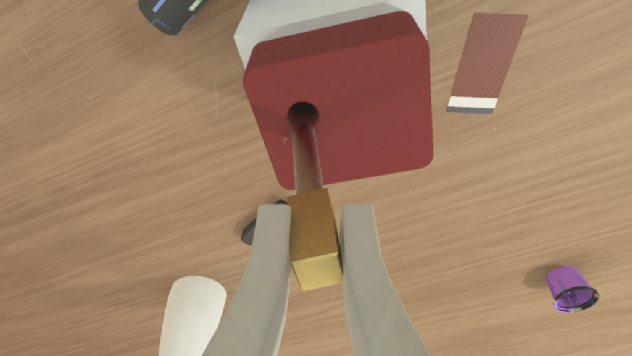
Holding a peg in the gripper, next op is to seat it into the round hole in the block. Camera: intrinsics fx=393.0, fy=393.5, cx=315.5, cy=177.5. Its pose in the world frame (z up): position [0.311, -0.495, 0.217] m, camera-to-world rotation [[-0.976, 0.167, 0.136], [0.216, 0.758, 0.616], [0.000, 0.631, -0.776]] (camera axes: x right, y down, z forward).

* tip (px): (303, 133)
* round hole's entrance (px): (302, 116)
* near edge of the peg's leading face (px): (303, 123)
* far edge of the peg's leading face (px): (302, 143)
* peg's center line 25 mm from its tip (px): (308, 176)
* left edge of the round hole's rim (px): (287, 115)
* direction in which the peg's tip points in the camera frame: [-0.08, -0.61, 0.79]
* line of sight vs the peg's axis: 31.7 degrees
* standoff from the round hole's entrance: 1.9 mm
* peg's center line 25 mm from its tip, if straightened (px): (301, 177)
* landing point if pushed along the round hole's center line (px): (303, 131)
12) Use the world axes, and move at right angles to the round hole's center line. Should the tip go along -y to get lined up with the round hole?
yes
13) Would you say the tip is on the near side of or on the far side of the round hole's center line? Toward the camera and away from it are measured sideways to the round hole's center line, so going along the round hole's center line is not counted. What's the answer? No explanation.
far side
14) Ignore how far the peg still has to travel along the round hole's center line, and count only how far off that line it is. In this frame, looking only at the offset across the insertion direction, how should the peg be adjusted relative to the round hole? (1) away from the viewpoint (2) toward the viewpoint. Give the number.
2
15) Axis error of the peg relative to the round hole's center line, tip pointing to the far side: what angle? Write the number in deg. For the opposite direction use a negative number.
1.4
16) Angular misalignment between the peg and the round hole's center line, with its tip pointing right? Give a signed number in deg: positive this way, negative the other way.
-4.8
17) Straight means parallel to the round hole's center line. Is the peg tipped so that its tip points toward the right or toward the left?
Its tip points toward the left.
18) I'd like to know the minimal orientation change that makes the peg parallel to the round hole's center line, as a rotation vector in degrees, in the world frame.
[0, 5, 0]
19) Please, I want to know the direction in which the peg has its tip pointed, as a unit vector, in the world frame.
[0.09, 0.00, -1.00]
